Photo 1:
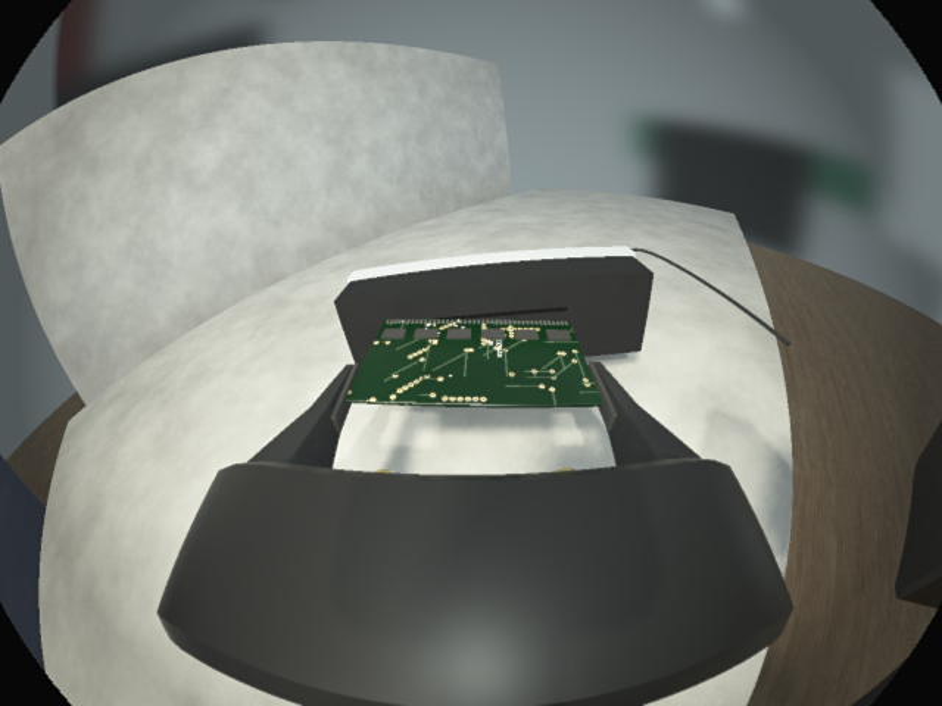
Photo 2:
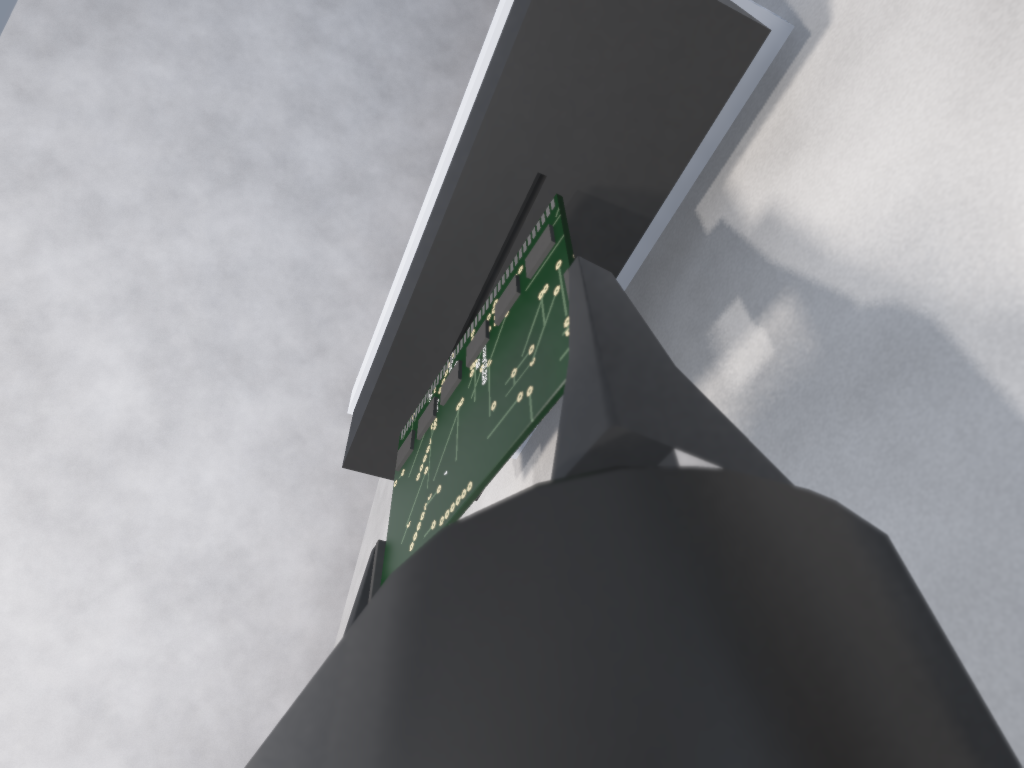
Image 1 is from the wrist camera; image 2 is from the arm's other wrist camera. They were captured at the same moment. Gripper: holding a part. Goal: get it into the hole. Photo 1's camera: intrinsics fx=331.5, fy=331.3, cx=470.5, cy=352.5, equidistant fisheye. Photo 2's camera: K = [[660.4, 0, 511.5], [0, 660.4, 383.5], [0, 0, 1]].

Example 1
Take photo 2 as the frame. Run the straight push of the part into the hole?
Not yet. Turn the part 6° anticlockwise, as seen from its rear end. Then push it straight in.
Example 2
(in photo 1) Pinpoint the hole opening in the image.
[476, 316]
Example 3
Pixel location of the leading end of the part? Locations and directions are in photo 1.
[476, 320]
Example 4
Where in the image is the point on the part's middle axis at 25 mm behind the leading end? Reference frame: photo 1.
[475, 352]
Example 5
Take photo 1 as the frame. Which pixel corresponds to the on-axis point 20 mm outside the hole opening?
[476, 339]
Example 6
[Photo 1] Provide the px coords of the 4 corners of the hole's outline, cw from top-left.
[390, 323], [564, 307], [564, 311], [391, 327]
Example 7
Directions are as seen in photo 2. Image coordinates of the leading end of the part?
[469, 331]
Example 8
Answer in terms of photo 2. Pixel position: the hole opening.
[470, 321]
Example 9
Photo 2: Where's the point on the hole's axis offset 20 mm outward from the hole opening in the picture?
[470, 369]
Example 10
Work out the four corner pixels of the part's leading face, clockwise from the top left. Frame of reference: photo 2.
[551, 200], [557, 203], [407, 430], [402, 428]
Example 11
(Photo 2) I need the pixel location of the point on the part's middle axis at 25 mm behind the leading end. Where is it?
[467, 398]
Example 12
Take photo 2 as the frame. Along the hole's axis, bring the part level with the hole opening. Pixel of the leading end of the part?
[469, 320]
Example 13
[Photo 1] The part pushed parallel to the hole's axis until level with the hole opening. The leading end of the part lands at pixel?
[476, 316]
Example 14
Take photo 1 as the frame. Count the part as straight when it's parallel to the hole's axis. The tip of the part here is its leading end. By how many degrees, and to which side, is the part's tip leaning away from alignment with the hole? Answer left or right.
2 degrees, right
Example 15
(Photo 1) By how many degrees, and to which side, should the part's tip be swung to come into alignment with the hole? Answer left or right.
2 degrees, left
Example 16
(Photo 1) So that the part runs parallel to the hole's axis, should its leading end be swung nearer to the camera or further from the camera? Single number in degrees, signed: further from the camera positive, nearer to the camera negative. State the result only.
0
